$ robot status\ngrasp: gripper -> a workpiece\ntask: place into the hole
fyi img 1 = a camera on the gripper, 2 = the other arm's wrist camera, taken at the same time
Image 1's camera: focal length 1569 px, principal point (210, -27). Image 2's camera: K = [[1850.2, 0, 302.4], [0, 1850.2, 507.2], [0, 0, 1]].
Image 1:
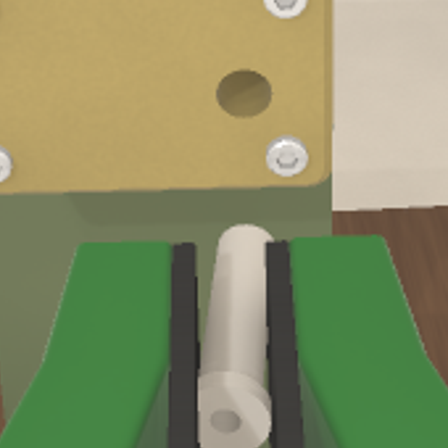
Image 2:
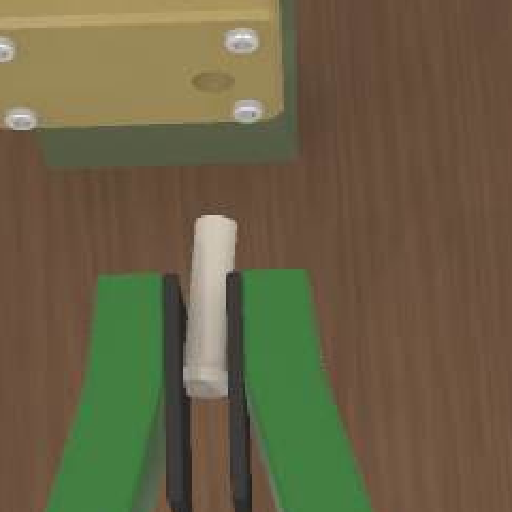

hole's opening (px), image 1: (244, 94)
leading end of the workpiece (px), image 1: (247, 248)
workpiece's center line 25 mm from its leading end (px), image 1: (226, 412)
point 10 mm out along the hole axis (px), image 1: (246, 140)
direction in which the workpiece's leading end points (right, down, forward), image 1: [0.10, -0.45, 0.89]
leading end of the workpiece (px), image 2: (216, 223)
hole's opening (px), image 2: (213, 82)
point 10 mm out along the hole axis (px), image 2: (214, 143)
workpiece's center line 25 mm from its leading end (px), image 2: (202, 381)
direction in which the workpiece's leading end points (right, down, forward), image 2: [0.07, -0.96, 0.27]
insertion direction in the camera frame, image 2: [-0.03, -0.96, 0.27]
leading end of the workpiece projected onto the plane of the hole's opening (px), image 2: (213, 105)
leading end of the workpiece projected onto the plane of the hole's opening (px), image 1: (242, 147)

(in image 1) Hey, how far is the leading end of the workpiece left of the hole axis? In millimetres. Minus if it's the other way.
0.5

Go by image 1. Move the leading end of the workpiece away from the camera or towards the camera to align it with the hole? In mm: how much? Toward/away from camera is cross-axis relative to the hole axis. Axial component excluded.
towards, 7.3 mm
